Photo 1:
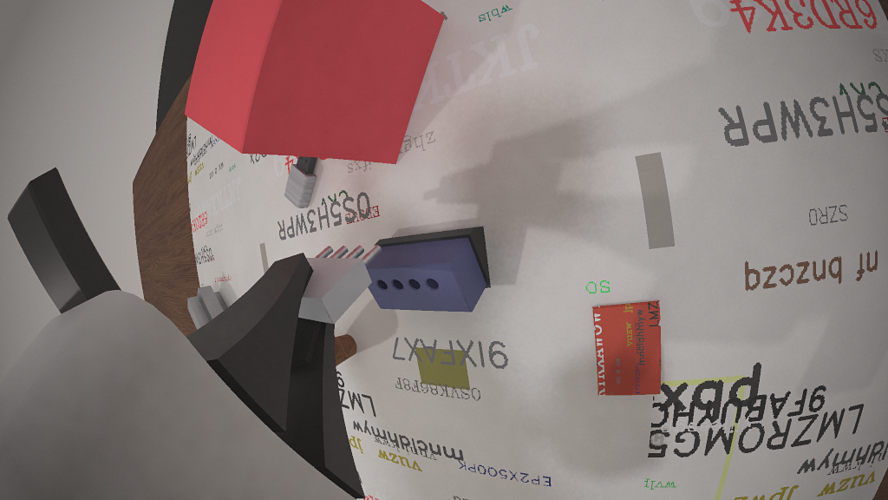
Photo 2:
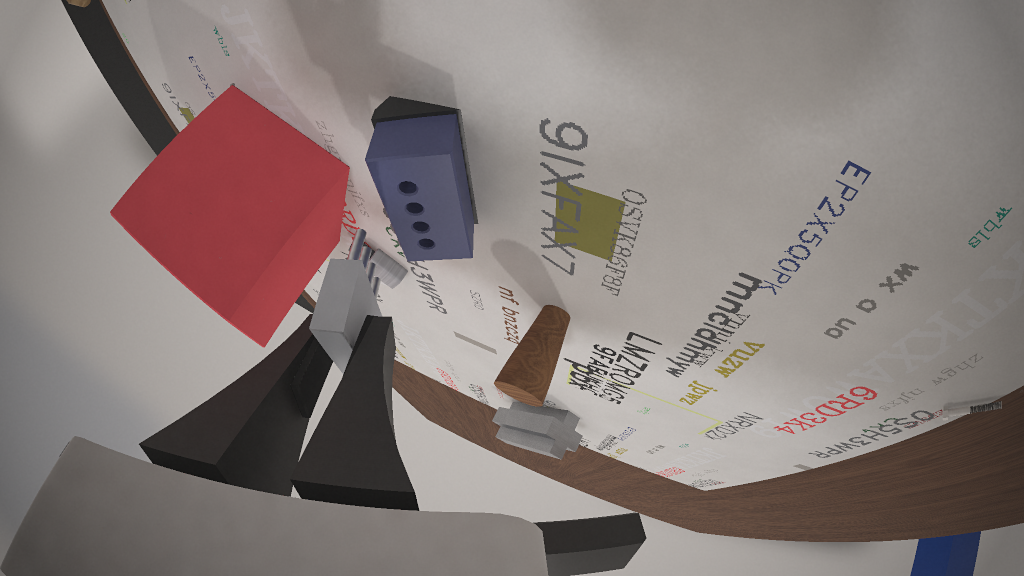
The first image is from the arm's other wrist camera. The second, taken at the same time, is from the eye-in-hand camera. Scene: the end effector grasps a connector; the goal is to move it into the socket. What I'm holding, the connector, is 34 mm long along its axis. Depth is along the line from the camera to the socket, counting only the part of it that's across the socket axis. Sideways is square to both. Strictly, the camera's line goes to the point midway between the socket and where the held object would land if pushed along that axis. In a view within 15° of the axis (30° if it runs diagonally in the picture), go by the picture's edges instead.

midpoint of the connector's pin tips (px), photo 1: [352, 249]
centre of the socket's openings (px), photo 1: [405, 285]
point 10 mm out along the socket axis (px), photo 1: [391, 303]
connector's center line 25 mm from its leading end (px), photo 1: [309, 289]
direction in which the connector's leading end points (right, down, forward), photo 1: [0.39, -0.52, 0.76]
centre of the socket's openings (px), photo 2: [417, 218]
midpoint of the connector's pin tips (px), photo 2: [369, 257]
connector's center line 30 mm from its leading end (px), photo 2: [347, 345]
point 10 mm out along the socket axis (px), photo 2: [413, 248]
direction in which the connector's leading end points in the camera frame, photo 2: [0.02, -0.84, 0.55]
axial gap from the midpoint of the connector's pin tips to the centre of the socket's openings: 2.2 mm
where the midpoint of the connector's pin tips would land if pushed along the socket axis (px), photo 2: [370, 251]
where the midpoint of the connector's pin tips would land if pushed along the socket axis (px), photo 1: [356, 245]

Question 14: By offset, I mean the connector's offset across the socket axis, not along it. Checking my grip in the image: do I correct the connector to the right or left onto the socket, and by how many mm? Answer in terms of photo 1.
Right, 23.2 mm

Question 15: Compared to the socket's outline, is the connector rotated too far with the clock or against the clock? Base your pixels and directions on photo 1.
with

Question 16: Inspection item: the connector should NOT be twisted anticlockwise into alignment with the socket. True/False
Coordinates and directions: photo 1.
False

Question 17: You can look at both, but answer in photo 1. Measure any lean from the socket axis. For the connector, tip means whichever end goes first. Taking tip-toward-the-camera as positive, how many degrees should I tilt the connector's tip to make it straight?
4 degrees

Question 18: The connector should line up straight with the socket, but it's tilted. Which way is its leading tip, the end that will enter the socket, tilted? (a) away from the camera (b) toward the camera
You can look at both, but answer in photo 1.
a

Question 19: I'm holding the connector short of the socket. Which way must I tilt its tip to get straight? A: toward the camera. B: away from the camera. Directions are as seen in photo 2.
A

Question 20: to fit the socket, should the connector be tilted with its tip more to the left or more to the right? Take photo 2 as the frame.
left

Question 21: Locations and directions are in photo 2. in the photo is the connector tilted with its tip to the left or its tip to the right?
right
